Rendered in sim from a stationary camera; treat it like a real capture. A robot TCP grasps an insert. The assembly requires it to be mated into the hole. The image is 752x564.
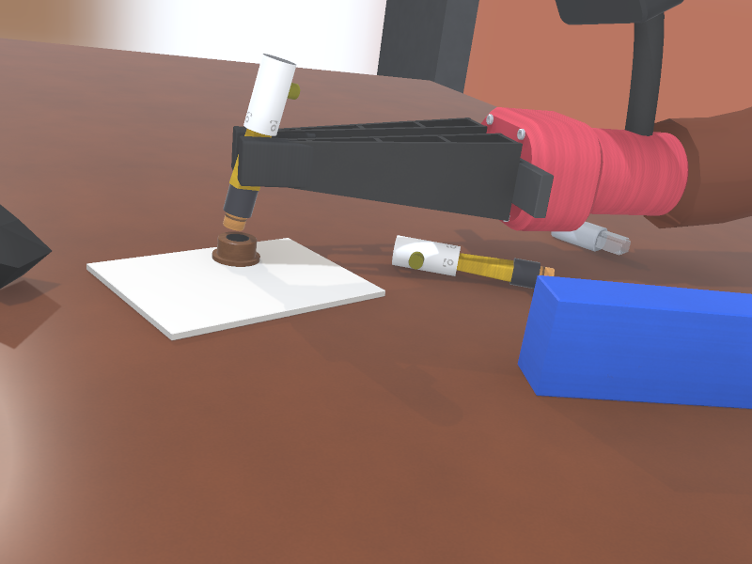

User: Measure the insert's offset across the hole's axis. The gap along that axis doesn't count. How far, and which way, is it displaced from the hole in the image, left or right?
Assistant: 2.2 mm left
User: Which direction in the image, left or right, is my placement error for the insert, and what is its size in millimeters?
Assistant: Left, 2.2 mm
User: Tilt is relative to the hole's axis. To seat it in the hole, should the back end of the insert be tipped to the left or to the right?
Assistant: left
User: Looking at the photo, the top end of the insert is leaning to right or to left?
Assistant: right
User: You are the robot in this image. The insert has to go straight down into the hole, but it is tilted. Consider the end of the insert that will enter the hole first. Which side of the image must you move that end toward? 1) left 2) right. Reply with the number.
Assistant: 2
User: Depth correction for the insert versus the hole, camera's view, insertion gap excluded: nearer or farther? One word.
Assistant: nearer
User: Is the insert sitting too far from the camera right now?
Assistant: Yes
